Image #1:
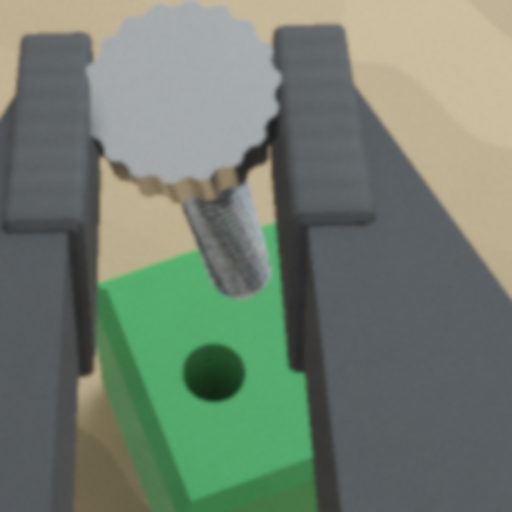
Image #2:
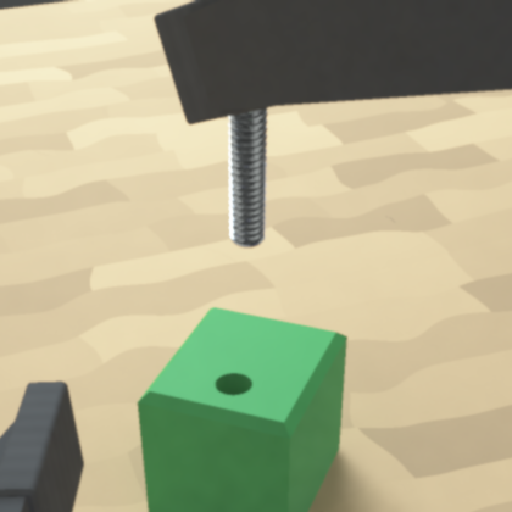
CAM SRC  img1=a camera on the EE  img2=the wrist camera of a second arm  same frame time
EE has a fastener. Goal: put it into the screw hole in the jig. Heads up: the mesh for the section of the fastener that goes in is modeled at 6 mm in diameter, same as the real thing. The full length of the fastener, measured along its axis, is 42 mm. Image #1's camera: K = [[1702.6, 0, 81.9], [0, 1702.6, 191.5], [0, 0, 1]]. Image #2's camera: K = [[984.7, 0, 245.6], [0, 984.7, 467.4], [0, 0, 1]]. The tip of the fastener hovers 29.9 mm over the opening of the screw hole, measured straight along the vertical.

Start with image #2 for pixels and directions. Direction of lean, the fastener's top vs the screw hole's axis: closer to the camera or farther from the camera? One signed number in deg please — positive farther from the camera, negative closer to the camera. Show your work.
If it were straight, the fastener would be seen about 62° from end-on
It's seen about 52° from end-on
Its top leans 62 - 52 = 10° closer to the camera, so its lower end points farther from the camera
Answer: -10
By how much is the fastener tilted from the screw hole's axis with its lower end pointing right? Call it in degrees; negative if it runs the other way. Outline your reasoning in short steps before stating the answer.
Lower end at (247, 238)
20 mm back along its center line: (248, 132)
If it were straight, that would be at (246, 121)
The difference has a component of 1.2 px right
At about 6.48 px/mm, that's 1.2 / 6.48 = 0.2 mm
Its top leans asin(0.2 / 20) = 1° that way, so its lower end points left
Answer: -1
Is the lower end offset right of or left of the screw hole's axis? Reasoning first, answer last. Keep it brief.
Lower end at (247, 238), screw hole at (233, 384)
Gap along the axis ≈ 29.9 mm
Pushed straight in, it lands at (248, 381)
Its miss has a component of 15.2 px right
Scale that way ≈ 5.3 px/mm
Offset = 15.2 / 5.3 = 2.9 mm
Answer: Right
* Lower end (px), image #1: (239, 271)
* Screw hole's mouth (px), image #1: (213, 372)
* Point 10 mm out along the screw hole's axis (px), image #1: (213, 337)
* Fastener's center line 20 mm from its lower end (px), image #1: (215, 197)
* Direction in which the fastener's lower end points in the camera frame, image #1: [0.19, 0.35, 0.92]
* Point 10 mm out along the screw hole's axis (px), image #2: (232, 339)
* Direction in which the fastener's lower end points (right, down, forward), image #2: [0.00, 0.63, 0.78]
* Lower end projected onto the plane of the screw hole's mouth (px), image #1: (235, 387)
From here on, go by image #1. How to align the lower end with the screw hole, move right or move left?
Left
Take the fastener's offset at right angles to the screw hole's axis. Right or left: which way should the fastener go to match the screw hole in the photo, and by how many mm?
Left, 2.4 mm
